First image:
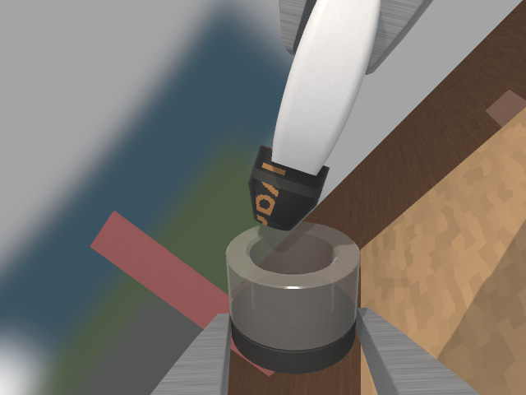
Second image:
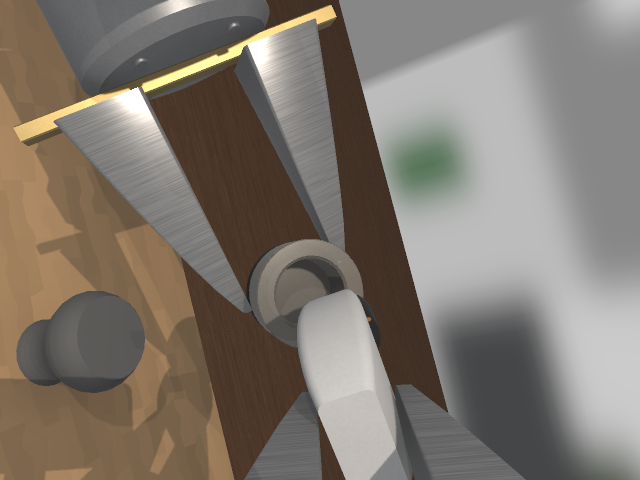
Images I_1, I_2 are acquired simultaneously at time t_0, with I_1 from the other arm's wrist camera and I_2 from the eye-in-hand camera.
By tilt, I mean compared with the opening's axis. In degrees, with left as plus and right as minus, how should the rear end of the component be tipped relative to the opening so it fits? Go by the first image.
+19°
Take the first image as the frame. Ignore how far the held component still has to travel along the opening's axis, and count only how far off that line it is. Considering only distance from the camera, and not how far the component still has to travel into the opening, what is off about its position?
It is too far from the camera
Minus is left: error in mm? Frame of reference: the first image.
-5.9 mm
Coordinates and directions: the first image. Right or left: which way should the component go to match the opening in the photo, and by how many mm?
Right, 5.9 mm
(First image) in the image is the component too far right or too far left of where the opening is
too far left
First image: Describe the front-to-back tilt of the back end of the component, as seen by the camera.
Leaning away from the camera
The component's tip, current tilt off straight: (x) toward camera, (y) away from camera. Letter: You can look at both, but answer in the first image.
x
